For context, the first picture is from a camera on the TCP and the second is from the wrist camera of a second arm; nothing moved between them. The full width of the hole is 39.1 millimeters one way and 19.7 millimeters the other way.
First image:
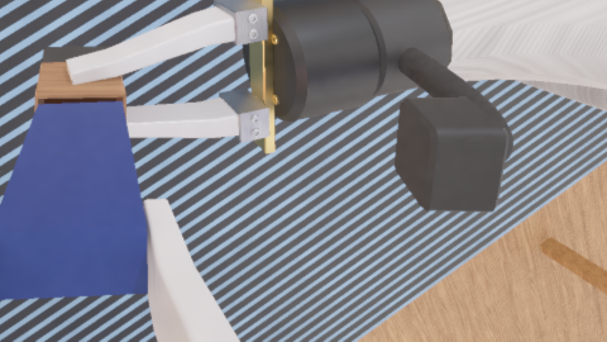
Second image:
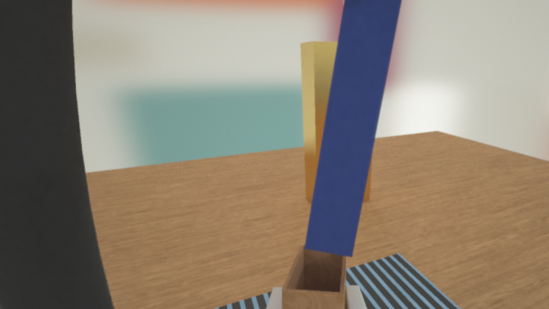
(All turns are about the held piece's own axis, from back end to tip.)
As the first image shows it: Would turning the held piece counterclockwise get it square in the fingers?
No
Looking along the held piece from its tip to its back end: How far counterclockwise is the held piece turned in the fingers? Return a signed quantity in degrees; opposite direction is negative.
-1.5
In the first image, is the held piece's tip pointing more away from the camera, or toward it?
Away
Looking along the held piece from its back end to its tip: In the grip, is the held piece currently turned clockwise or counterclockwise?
Counterclockwise
